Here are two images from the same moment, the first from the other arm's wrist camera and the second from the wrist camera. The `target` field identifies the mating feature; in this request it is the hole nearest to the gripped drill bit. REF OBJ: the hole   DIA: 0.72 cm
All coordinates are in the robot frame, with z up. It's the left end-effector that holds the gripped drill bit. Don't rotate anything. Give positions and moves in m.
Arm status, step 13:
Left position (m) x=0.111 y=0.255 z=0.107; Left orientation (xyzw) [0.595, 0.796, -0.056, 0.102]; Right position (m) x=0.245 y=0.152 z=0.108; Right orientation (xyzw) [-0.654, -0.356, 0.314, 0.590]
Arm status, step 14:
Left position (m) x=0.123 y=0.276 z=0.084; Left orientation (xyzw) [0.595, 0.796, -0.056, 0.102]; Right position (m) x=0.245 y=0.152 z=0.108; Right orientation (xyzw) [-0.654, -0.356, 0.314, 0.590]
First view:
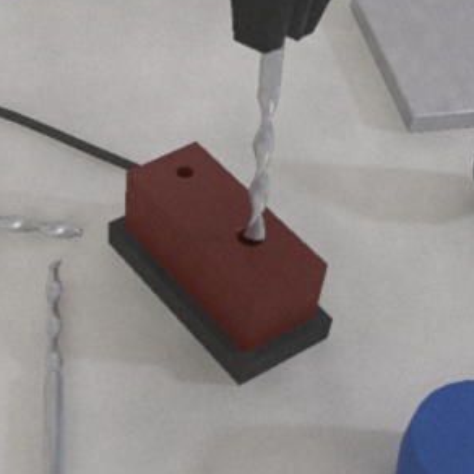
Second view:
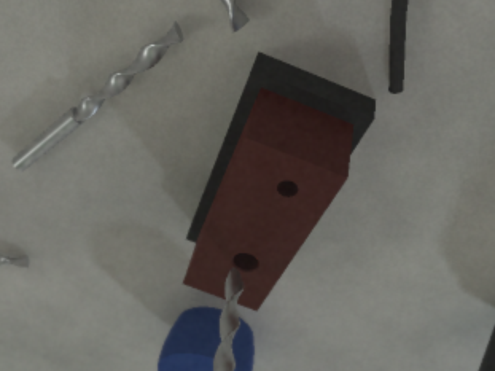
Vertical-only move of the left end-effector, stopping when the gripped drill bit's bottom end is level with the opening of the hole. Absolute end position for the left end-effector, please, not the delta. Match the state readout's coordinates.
x=0.123 y=0.276 z=0.081

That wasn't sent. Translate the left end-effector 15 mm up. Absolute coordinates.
x=0.123 y=0.276 z=0.099

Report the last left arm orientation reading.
[0.595, 0.796, -0.056, 0.102]
